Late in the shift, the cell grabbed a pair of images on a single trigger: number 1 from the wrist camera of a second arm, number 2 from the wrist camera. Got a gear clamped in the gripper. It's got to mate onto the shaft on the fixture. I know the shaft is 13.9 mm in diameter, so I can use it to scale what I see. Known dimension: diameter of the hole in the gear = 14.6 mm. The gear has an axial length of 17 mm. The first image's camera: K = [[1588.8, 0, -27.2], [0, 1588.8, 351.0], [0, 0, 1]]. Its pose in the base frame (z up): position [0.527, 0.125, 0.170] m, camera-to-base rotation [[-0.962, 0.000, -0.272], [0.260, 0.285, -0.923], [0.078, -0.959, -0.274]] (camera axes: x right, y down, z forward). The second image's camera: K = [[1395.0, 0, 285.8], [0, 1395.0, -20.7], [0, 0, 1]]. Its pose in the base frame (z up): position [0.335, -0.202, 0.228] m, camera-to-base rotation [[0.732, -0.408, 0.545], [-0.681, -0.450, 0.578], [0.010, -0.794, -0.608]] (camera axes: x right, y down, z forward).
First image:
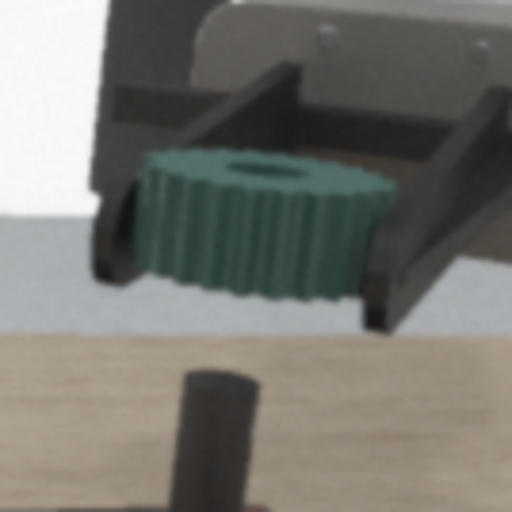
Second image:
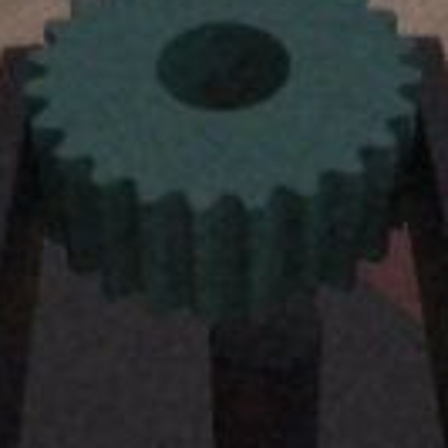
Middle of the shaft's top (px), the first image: [221, 380]
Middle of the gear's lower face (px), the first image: [254, 271]
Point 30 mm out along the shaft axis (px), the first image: [242, 214]
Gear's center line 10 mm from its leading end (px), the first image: [262, 213]
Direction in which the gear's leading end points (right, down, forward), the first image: [-0.08, 0.96, 0.27]
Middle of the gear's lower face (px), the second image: [226, 179]
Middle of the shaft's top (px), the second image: [266, 329]
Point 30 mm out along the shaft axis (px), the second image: [266, 152]
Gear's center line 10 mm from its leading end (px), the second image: [224, 115]
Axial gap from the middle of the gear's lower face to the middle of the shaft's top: 21.4 mm
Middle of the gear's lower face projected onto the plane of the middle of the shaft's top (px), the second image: [228, 301]
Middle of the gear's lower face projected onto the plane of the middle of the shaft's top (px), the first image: [239, 391]

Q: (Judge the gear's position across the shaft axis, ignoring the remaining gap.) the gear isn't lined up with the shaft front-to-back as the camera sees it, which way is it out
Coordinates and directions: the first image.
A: forward, toward the camera

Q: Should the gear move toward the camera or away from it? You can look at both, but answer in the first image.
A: away

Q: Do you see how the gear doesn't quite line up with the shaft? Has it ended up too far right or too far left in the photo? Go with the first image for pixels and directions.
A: It's ended up too far right.

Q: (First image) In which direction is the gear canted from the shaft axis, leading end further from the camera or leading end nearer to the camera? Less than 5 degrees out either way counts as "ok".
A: ok

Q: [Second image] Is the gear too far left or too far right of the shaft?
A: left

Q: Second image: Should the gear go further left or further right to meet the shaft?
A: right
